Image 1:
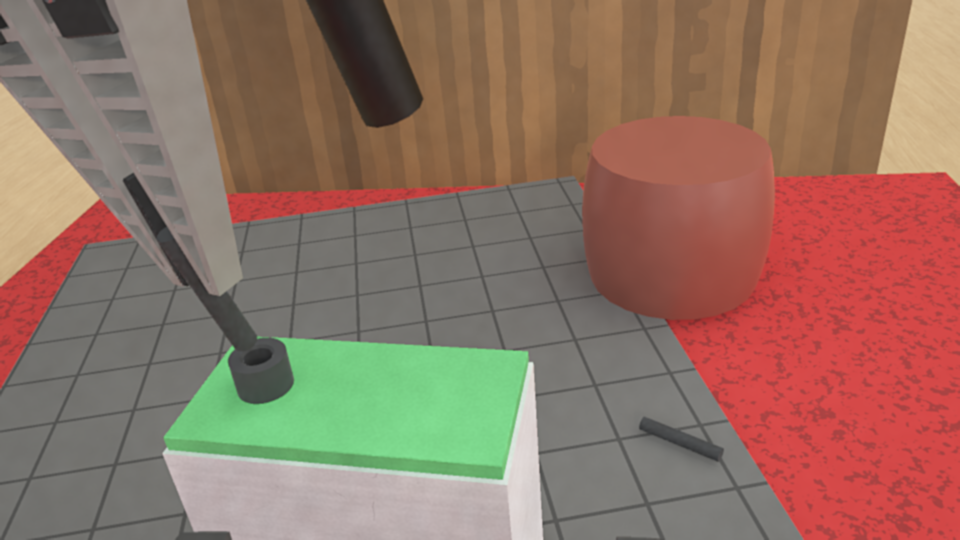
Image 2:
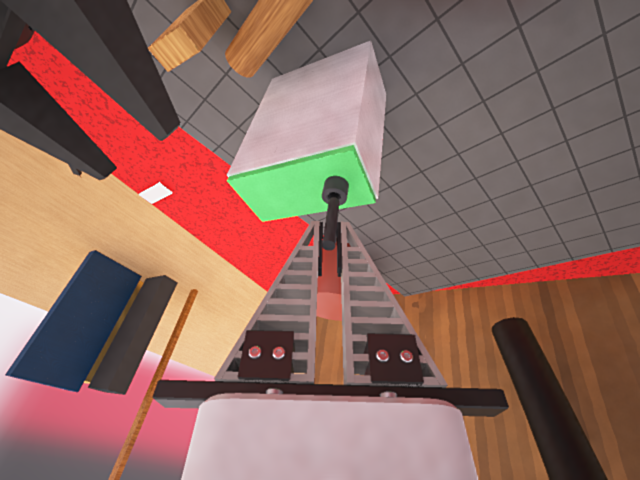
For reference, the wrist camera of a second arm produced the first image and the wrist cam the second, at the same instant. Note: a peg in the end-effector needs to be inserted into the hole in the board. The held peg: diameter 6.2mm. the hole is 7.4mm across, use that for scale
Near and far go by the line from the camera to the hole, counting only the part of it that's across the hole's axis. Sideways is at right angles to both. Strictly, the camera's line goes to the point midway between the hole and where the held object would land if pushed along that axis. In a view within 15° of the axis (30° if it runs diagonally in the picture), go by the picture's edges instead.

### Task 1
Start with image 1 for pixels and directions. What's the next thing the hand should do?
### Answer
Tilt the peg's rear end 14° right and 5° to the far side, pivoting on its tip. Shift the peg 1.7 mm right and 0.5 mm to the far side. Then slide it straight in.
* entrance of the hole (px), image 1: (257, 354)
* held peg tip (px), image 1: (245, 342)
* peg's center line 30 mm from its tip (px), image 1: (183, 252)
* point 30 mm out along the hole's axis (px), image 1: (227, 251)
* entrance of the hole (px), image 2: (334, 197)
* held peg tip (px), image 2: (333, 202)
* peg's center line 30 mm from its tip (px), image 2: (329, 237)
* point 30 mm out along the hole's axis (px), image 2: (326, 241)
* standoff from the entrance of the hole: 5.0 mm
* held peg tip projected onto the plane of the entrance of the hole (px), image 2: (335, 195)
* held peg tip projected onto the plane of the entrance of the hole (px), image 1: (250, 358)
